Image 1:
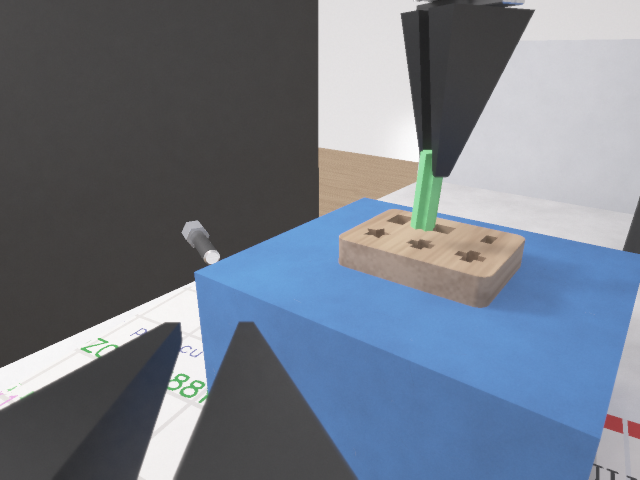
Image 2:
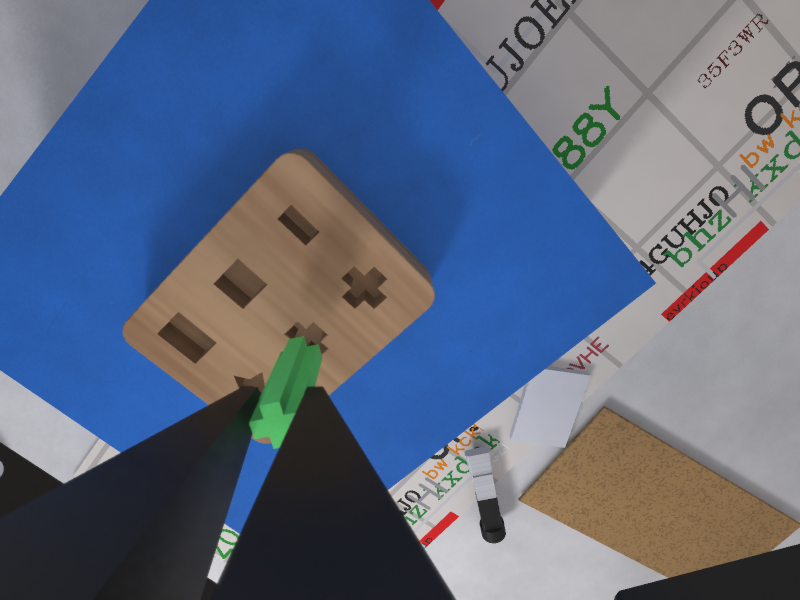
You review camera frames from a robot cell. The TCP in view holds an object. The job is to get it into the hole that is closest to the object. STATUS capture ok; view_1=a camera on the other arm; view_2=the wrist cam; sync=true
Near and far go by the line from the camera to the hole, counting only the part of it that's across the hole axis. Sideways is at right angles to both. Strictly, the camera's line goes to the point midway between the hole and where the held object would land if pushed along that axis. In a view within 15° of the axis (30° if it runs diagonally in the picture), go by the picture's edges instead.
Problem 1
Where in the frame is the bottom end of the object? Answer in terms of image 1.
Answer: [422, 226]
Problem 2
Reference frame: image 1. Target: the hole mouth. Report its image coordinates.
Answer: [420, 243]
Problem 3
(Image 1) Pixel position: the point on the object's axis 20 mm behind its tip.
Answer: [427, 193]
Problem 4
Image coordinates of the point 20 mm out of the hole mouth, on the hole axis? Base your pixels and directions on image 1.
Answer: [423, 210]
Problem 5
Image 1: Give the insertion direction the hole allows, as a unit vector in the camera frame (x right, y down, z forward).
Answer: [0.00, 0.93, 0.38]
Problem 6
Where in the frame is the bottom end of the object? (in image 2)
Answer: [301, 354]
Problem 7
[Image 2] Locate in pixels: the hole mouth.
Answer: [306, 341]
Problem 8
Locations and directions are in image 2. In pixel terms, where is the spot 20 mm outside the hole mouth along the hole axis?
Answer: [296, 369]
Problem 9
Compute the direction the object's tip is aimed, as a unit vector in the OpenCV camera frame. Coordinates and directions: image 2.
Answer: [-0.04, -0.32, 0.95]
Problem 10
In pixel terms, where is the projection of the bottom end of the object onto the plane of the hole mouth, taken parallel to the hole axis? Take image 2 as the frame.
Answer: [306, 341]
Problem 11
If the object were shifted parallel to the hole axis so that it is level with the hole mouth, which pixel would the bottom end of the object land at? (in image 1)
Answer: [421, 243]
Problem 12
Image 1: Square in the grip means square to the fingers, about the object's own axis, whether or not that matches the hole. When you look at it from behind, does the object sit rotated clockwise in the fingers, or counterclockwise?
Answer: counterclockwise
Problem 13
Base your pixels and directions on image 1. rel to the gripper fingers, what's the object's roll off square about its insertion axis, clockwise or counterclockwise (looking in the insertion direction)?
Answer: counterclockwise
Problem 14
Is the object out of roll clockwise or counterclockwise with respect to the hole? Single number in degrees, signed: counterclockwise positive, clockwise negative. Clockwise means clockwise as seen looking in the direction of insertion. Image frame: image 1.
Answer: -32
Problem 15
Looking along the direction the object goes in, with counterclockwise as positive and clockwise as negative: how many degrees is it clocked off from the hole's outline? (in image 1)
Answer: -32°
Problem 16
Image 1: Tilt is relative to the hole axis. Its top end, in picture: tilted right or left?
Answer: right
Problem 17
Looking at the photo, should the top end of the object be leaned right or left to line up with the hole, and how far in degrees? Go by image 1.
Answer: Left, 3°
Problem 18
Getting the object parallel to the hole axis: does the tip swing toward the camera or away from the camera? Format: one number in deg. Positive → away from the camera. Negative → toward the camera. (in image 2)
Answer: -3
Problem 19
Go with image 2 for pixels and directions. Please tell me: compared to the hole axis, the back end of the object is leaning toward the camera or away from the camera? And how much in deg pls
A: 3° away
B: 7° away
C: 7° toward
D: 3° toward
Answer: D
